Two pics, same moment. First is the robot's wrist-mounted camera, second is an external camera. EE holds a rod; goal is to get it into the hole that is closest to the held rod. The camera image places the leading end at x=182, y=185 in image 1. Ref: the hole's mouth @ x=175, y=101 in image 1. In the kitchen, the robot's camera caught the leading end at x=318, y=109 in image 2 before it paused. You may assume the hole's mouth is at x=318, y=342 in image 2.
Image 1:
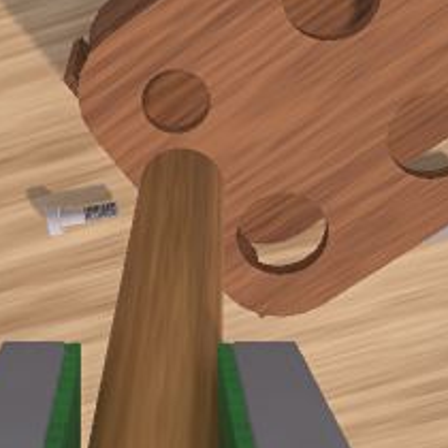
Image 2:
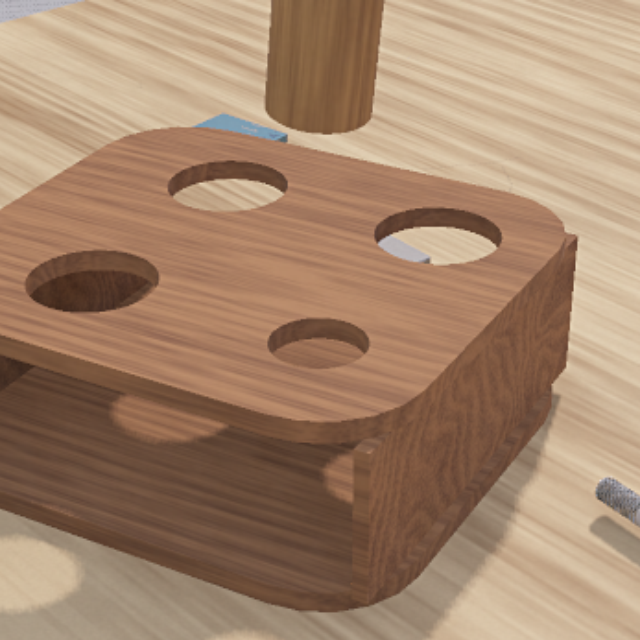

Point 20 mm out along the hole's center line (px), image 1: x=178, y=136
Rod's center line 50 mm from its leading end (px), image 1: x=162, y=372
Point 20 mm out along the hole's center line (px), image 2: x=318, y=238
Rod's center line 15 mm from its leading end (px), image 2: x=326, y=20
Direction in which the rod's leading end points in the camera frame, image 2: [-0.08, 0.80, 0.59]
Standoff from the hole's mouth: 42.7 mm
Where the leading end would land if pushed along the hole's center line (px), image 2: x=318, y=342
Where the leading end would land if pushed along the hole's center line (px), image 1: x=175, y=101

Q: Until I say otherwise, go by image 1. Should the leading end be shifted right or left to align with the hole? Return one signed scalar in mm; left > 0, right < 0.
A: 0.0

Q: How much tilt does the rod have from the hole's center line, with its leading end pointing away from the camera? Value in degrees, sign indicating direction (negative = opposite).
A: -2

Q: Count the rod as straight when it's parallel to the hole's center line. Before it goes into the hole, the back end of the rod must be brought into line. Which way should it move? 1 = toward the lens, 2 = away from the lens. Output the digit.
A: 1
